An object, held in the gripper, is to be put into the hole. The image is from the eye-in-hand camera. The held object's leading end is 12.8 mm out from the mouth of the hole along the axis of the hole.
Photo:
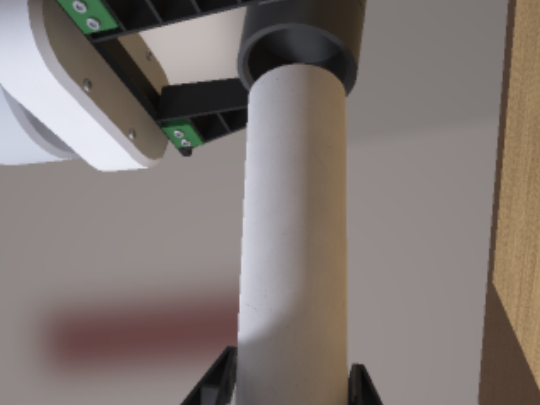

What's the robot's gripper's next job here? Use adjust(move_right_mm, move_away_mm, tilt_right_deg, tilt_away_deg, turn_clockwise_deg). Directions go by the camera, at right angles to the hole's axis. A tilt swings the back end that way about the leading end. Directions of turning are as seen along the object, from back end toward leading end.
adjust(-1.9, 0.8, -6, 2, 0)
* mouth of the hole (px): (296,73)
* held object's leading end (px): (296,101)
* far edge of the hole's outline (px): (291,105)
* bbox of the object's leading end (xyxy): [248, 64, 345, 132]
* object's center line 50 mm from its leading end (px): (294,219)
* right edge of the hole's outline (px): (345,80)
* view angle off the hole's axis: 50°
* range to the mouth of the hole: 22.6 cm
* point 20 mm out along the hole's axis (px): (289,118)
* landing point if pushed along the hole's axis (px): (301,72)
